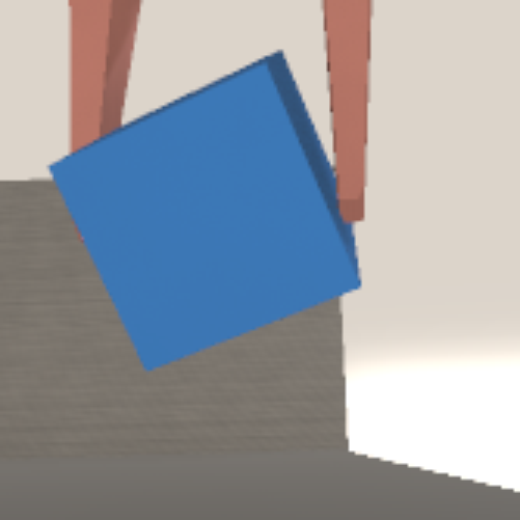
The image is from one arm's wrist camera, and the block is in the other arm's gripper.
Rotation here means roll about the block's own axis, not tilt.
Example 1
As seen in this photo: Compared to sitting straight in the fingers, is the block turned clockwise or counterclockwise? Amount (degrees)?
counterclockwise, 19°
